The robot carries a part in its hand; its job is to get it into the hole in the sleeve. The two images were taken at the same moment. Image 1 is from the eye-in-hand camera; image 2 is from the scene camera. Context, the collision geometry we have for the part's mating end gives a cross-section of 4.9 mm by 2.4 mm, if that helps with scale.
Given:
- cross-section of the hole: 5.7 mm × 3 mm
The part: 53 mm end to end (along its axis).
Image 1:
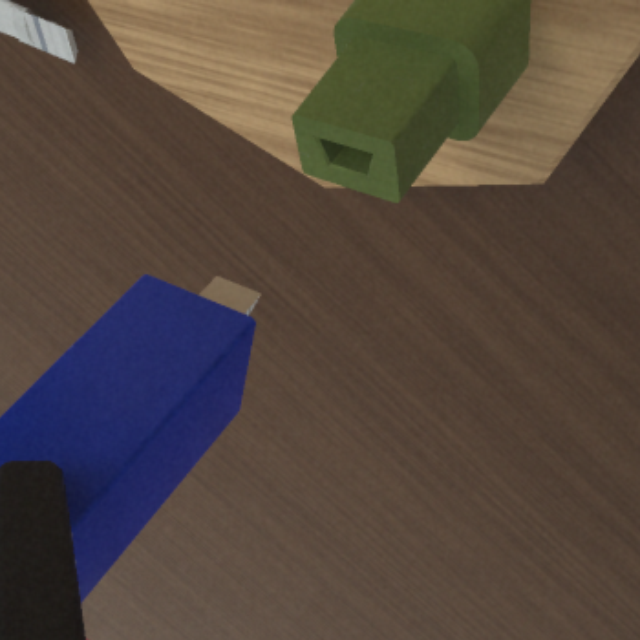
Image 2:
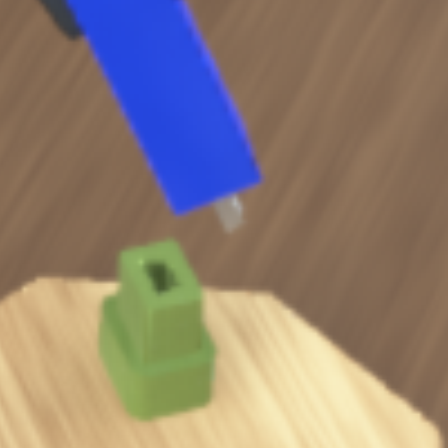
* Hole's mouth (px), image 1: [345, 159]
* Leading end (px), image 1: [237, 294]
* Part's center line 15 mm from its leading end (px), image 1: [158, 382]
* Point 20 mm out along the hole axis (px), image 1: [219, 324]
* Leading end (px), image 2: [232, 217]
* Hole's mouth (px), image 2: [162, 274]
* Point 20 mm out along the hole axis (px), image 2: [170, 162]
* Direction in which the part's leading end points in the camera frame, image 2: [0.41, 0.76, 0.51]
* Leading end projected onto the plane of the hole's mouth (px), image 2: [226, 289]
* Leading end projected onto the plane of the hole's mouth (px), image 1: [312, 196]
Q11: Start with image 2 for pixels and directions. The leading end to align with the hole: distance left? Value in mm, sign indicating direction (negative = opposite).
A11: 8.1
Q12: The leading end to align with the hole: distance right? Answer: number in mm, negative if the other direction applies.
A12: -8.1
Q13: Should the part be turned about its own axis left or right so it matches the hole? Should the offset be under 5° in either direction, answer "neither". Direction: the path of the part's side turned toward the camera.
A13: Right
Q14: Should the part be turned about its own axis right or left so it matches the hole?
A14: Right
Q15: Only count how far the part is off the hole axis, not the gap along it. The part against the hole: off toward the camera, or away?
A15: toward the camera
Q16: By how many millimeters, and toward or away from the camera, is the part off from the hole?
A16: 1.3 mm toward the camera.
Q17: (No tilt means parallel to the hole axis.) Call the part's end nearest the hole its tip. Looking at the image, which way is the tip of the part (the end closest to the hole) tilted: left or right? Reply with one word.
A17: right
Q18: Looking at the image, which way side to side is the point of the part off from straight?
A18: Right
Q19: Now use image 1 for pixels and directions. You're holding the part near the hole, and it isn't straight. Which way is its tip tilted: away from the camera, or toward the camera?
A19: away
